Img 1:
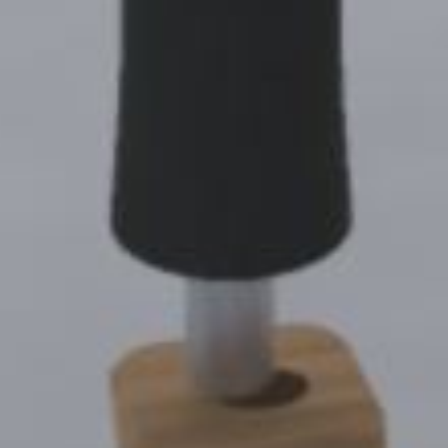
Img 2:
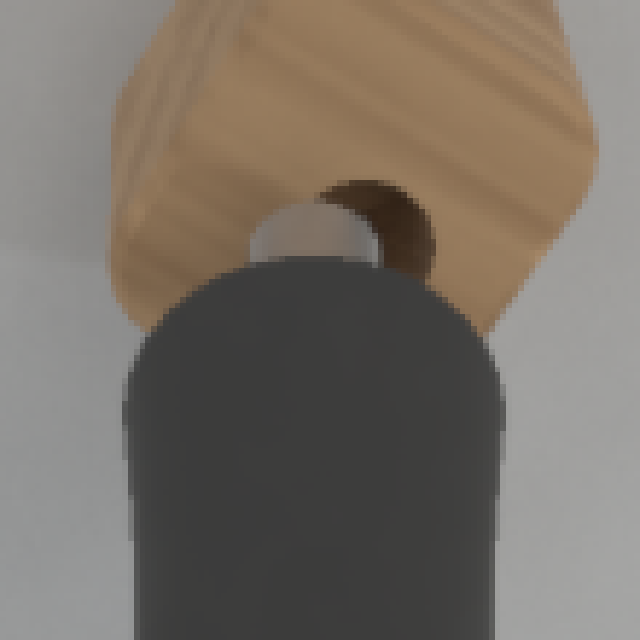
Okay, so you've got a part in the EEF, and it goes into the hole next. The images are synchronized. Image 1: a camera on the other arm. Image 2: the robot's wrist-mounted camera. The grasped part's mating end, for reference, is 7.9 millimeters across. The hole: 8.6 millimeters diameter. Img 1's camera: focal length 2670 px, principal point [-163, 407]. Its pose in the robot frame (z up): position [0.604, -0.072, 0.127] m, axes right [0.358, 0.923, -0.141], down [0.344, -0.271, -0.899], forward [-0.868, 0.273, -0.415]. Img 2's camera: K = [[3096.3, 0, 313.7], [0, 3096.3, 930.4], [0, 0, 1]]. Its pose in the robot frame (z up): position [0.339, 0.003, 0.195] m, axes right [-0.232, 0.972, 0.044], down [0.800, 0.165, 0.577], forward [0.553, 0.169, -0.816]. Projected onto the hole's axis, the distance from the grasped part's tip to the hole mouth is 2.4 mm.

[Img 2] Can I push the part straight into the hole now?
No. Swing the part's rear end 3.6° right and 9.2° toward the camera, pivoting on its tip. Move the part 2.9 mm right and 1.0 mm away from the camera. Then slide it straight in.
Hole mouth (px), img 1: [261, 388]
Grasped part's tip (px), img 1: [230, 373]
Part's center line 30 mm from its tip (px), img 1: [230, 74]
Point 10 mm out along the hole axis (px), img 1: [253, 287]
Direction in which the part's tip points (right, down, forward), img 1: [0.08, 0.83, 0.56]
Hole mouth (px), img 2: [362, 249]
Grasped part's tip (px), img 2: [314, 257]
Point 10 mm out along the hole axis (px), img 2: [372, 320]
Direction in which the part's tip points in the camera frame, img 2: [0.00, -0.70, 0.71]
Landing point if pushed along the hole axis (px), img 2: [312, 240]
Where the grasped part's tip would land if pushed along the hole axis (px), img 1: [232, 398]

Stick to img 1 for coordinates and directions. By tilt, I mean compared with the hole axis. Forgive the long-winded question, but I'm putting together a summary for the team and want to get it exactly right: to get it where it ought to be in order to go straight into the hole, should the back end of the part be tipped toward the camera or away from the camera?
Away

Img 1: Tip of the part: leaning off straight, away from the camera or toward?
Away
